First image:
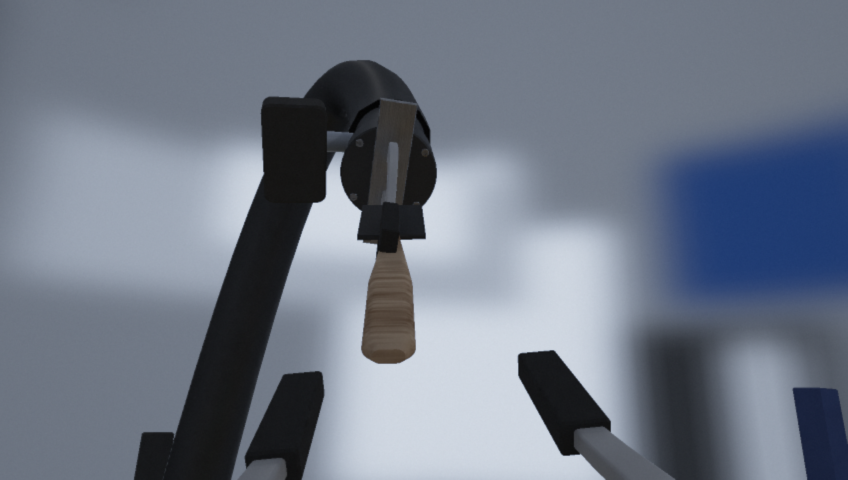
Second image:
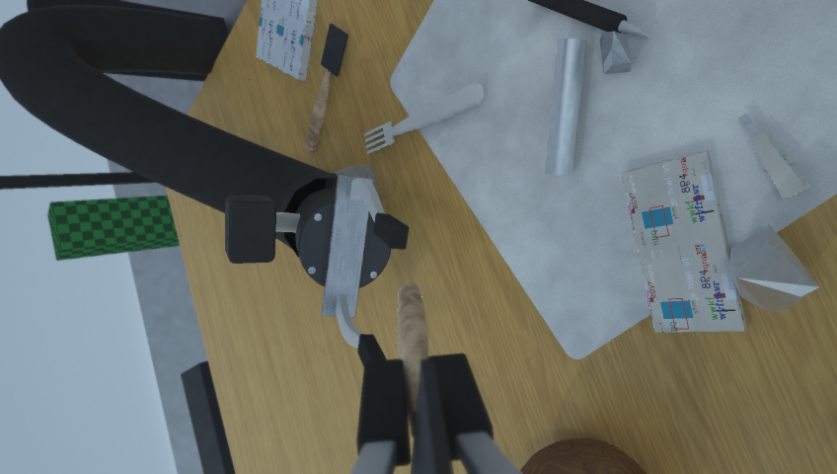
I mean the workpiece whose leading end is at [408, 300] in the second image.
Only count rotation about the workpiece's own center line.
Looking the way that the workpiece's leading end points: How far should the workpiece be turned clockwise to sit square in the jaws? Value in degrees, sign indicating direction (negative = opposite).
-9

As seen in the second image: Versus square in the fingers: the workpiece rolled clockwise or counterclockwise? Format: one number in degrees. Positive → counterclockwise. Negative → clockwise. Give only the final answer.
-9

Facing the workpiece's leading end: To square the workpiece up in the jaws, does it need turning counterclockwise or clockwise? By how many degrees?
clockwise, 9°

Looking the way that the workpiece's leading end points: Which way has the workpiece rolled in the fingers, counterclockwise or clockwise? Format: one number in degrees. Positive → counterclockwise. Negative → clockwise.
-9
